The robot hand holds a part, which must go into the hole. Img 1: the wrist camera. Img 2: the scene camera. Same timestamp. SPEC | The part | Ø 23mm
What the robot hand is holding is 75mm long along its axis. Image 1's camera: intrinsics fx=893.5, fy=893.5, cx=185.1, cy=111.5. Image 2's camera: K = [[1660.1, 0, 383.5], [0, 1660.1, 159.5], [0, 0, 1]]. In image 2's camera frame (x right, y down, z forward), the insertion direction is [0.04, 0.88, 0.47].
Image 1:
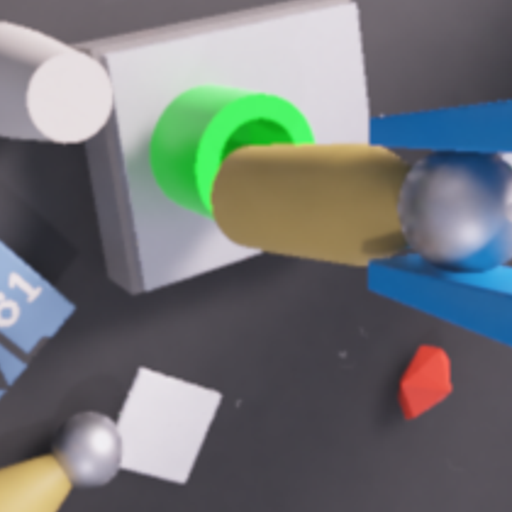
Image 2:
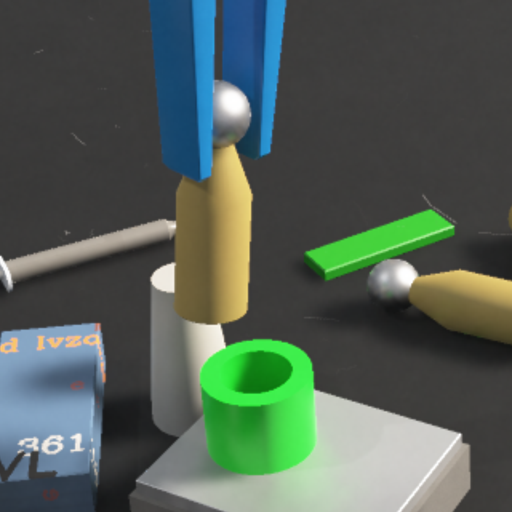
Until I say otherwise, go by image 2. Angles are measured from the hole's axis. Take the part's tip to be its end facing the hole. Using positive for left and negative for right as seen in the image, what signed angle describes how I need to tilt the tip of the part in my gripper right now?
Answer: -7°

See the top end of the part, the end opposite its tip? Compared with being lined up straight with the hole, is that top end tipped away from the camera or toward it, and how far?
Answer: Away from the camera, 6 degrees.

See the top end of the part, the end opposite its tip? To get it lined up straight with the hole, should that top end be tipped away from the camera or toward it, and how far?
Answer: Toward the camera, 6 degrees.

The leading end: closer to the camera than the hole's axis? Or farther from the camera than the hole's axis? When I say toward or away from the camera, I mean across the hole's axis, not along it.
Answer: farther

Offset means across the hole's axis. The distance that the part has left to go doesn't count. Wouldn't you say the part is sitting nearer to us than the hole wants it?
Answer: No
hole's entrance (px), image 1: (258, 163)
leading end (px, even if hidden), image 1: (253, 197)
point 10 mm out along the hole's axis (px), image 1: (280, 169)
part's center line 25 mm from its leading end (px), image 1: (318, 201)
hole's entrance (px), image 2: (255, 371)
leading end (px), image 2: (210, 308)
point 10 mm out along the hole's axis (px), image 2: (253, 345)
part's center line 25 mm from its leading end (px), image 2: (212, 235)
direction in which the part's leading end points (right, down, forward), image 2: [-0.06, 0.93, 0.36]
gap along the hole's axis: 20.3 mm
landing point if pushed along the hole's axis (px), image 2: (216, 362)
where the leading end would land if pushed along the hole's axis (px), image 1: (209, 181)
